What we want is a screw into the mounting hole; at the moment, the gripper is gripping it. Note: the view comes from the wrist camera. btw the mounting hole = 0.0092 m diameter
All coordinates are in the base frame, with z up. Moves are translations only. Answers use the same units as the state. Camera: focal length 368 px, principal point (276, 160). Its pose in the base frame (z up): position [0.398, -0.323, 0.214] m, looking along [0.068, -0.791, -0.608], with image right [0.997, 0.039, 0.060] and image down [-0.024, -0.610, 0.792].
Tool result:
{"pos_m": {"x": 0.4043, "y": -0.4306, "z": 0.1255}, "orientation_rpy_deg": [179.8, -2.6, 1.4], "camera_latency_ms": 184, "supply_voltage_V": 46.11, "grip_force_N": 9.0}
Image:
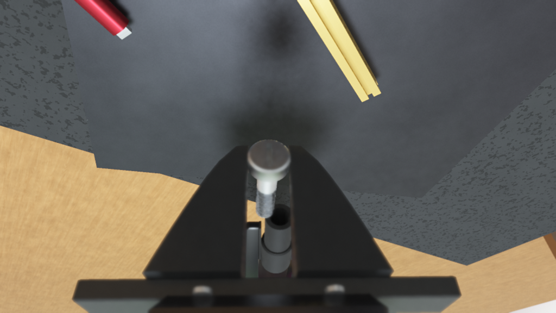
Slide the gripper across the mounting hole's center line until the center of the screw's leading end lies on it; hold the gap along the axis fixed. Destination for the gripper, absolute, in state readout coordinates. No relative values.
{"x": 0.4112, "y": -0.4306, "z": 0.1254}
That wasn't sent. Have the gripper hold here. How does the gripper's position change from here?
{"x": 0.0000, "y": 0.0000, "z": 0.0000}
